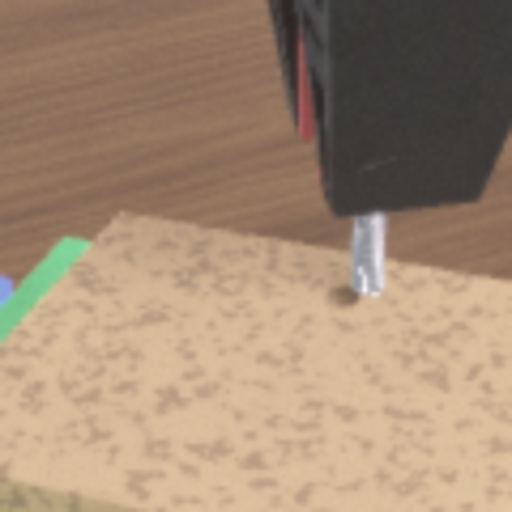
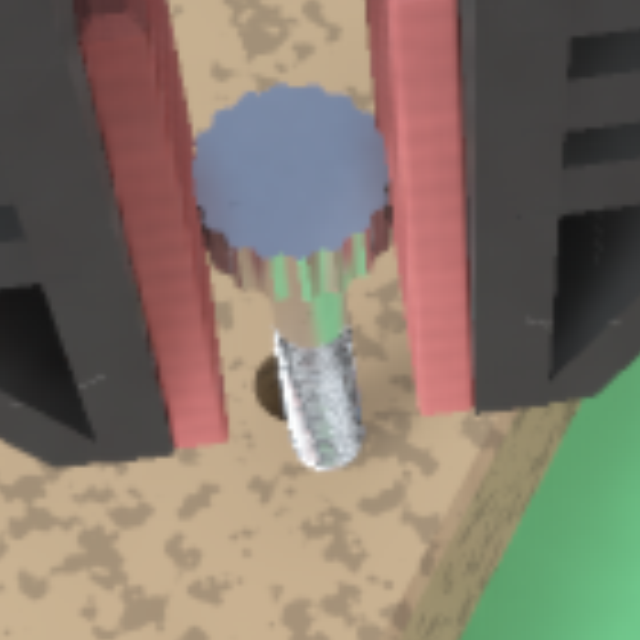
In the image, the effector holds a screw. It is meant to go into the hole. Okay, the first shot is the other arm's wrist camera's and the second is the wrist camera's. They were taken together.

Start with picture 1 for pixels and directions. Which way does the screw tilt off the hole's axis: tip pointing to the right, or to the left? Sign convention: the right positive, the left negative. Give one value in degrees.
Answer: -1
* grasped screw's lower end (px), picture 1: [368, 287]

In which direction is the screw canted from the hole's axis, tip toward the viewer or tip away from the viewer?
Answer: away

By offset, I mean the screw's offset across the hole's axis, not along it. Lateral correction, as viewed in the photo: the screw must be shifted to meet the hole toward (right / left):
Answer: Left

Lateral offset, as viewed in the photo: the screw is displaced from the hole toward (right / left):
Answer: Right
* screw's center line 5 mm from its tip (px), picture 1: [368, 243]
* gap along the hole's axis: 0 mm
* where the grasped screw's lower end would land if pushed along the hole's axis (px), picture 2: [327, 442]
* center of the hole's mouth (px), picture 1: [341, 297]
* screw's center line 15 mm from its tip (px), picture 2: [301, 247]
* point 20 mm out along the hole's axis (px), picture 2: [285, 106]
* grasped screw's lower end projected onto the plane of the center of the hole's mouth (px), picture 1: [368, 289]
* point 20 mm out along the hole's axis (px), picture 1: [339, 109]

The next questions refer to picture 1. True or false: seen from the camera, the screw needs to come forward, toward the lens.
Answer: True
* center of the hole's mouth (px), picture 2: [297, 384]
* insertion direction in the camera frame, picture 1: [0.04, 0.86, 0.51]
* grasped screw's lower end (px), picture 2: [327, 439]

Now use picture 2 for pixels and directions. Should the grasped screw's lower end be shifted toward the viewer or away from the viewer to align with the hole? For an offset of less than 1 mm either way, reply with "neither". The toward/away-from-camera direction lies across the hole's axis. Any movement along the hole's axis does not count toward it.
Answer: away
